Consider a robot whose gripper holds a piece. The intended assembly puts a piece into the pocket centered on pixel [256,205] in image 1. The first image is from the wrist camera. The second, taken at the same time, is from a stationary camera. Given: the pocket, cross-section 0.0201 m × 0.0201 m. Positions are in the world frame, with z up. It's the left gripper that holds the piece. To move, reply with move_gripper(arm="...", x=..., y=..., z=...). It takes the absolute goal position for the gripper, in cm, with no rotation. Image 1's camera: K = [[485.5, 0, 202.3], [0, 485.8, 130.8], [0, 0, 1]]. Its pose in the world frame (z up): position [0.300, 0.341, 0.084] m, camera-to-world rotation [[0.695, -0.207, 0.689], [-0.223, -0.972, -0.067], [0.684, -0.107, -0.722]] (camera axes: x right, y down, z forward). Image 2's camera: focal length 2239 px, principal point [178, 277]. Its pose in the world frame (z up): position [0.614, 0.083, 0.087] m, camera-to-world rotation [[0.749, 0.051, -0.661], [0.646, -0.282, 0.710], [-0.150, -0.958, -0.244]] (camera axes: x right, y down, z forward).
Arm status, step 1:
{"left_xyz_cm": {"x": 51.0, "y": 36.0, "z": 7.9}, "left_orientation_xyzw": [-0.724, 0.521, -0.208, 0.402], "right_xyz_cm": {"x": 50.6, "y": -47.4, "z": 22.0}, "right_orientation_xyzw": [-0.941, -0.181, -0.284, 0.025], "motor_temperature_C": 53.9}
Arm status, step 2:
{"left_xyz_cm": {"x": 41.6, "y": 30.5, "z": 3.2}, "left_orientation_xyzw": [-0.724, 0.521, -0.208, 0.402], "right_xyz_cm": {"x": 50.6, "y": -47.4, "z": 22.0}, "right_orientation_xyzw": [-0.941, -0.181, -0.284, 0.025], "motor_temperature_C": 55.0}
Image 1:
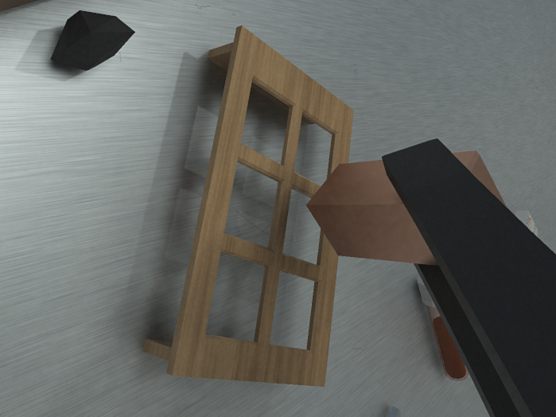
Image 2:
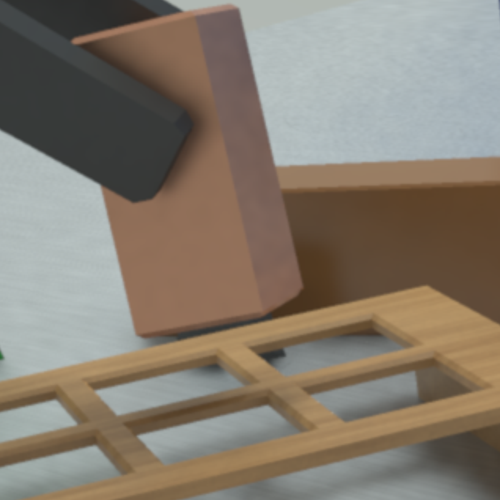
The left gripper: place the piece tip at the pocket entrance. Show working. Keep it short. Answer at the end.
Now at {"x": 41.6, "y": 30.5, "z": 3.2}
Move by {"x": -1.8, "y": 0.7, "z": -1.3}
x: 41.6 - 1.8 = 39.8
y: 30.5 + 0.7 = 31.2
z: 3.2 - 1.3 = 1.9
=> move_gripper(arm="left", x=39.8, y=31.2, z=1.9)
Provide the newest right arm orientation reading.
[-0.941, -0.181, -0.284, 0.025]
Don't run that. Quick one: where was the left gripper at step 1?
{"x": 51.0, "y": 36.0, "z": 7.9}
